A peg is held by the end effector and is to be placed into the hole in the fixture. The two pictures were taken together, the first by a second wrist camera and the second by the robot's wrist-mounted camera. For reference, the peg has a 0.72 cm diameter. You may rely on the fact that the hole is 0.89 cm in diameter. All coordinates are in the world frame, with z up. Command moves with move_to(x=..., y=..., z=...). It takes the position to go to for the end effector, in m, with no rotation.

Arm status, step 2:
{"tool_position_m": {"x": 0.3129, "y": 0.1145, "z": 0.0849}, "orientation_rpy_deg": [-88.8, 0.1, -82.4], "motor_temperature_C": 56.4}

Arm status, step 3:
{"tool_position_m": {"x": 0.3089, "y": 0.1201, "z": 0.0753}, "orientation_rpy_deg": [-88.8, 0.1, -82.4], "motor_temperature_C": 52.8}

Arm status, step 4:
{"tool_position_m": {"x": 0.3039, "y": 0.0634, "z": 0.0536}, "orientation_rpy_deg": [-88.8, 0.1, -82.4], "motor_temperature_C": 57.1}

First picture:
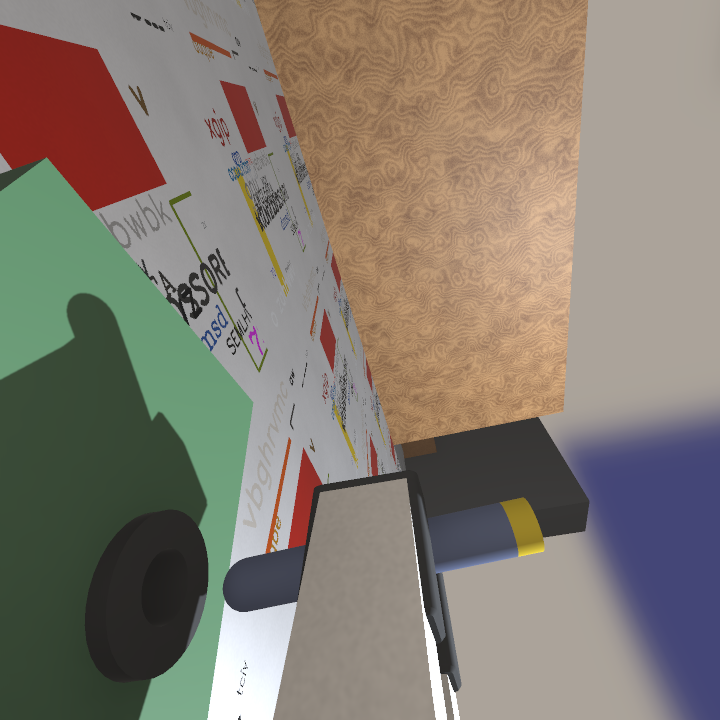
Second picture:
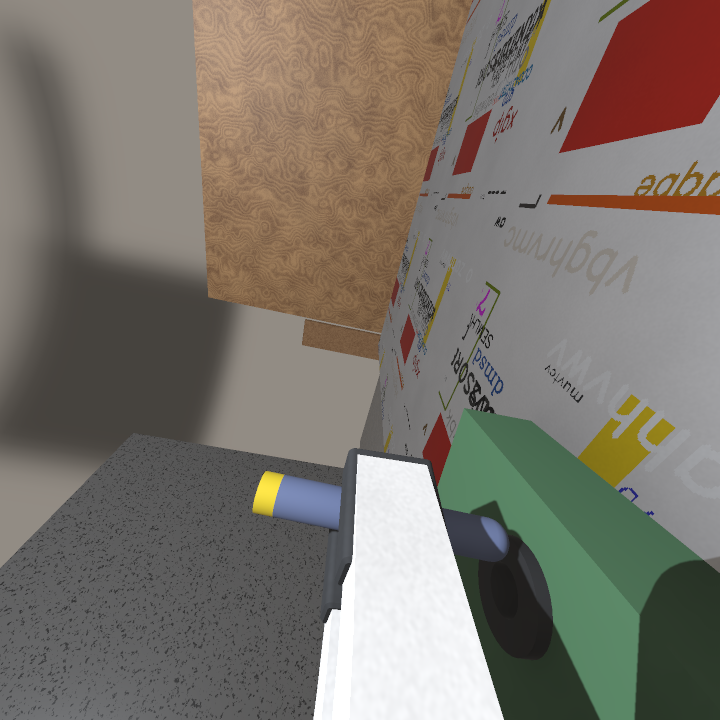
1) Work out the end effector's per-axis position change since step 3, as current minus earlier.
{"x": -0.0050, "y": -0.0567, "z": -0.0217}
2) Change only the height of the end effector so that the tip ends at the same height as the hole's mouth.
move_to(x=0.3039, y=0.0634, z=0.0509)
